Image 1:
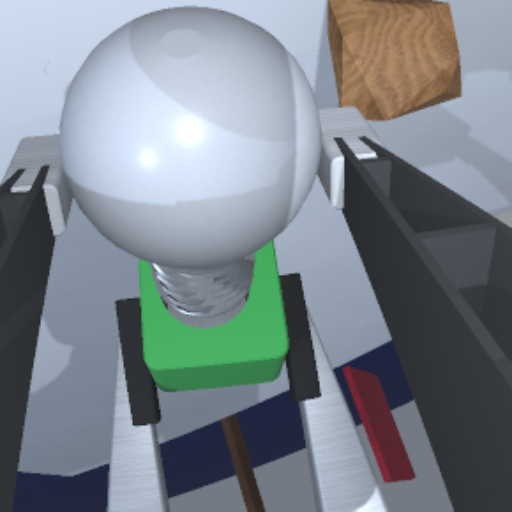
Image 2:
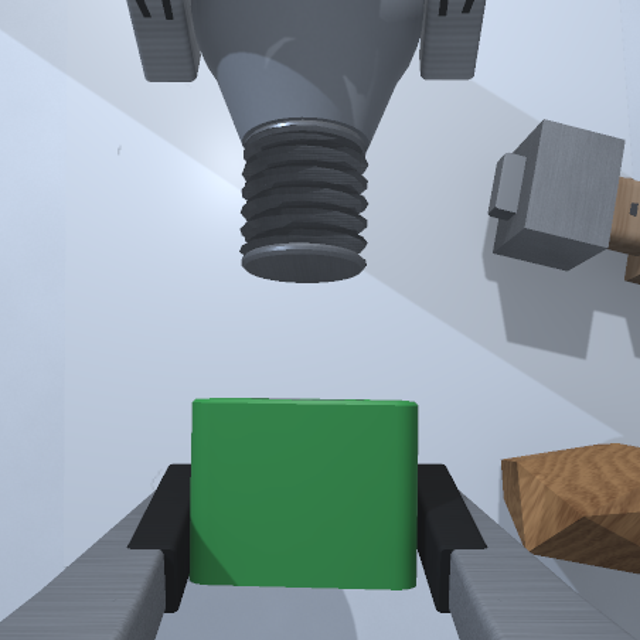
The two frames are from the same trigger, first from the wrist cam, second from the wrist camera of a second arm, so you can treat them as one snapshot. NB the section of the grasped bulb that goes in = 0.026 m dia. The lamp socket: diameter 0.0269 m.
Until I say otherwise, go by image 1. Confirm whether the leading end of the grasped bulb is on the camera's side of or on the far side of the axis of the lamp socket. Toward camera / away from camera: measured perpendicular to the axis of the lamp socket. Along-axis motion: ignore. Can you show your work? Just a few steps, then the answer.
Image 1: leading end at (204, 274), lamp socket at (204, 285)
Image 2: leading end at (303, 269), lamp socket at (302, 399)
Let g be the gap along the axis, d the offset away from image 1's camera, and s the offset to the right in image 1
s ≈ 0.1 mm
In image 1 it looks 2.8 mm out along the axis: 0.35 g + 0.94 d = 2.8
In image 2 it looks 26.1 mm out along the axis: 1.0 g + 0.01 d = 26.1
Solving: g = 26.2 mm, d = -6.8 mm
Answer: camera's side
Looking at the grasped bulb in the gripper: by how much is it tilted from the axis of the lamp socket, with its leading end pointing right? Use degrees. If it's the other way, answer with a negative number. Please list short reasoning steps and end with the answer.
Leading end at (204, 274)
50 mm back along its center line: (192, 156)
If it were straight, that would be at (194, 176)
The difference has a component of 0.4 px left
At about 5.25 px/mm, that's 0.4 / 5.25 = 0.1 mm
Its rear end leans asin(0.1 / 50) = 0° that way
Answer: 0
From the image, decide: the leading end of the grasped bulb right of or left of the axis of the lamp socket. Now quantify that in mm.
right, 0.1 mm
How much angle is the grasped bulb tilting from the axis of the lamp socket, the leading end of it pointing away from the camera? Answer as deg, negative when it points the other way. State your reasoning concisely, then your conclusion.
Leading end at (204, 274)
50 mm back along its center line: (192, 156)
If it were straight, that would be at (194, 176)
The difference has a component of 20.5 px away from the camera
At about 4.49 px/mm, that's 20.5 / 4.49 = 4.6 mm
Its rear end leans asin(4.6 / 50) = 5° that way, so its leading end points towards the camera
Answer: -5
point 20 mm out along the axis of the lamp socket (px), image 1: (202, 259)
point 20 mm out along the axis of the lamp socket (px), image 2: (304, 303)
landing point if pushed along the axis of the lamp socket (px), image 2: (301, 399)
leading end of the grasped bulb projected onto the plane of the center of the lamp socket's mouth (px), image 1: (207, 306)
